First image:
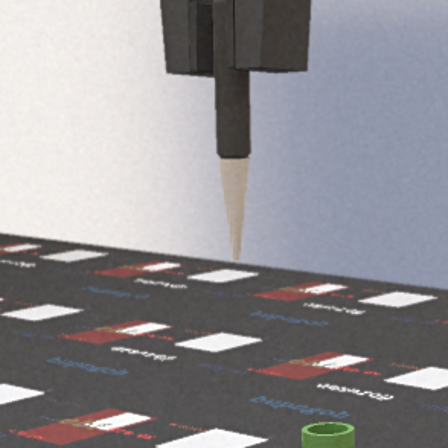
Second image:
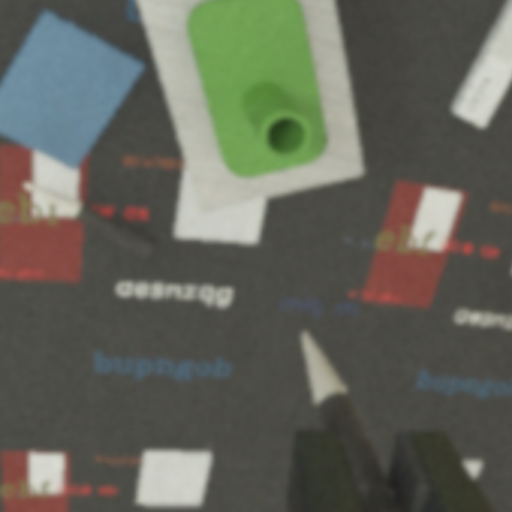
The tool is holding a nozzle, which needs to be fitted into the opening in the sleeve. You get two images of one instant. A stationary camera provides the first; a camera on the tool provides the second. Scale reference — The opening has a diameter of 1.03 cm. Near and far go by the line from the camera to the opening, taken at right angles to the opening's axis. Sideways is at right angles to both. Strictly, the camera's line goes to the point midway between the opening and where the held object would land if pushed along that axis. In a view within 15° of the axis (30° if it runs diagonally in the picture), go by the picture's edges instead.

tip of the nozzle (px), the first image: (236, 260)
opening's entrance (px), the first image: (327, 429)
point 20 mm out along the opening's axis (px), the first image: (325, 350)
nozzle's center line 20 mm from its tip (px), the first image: (234, 174)
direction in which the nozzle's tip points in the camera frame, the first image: [0.00, 0.98, 0.22]
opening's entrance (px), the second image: (285, 136)
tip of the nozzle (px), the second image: (305, 335)
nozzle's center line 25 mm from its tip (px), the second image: (335, 408)
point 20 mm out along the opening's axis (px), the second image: (305, 166)
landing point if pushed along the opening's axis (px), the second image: (265, 236)
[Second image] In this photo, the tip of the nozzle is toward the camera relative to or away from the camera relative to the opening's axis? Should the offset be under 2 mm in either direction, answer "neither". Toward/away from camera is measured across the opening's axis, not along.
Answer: away
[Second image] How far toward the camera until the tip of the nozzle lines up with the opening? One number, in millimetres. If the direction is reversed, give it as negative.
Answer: +24.2
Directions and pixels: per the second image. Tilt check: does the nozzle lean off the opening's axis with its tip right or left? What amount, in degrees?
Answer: 1.1° left
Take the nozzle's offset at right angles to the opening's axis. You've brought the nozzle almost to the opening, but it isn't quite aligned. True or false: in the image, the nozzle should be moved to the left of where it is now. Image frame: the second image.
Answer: False
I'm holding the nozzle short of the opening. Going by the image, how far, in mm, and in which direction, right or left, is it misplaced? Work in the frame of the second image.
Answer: 16.6 mm, left
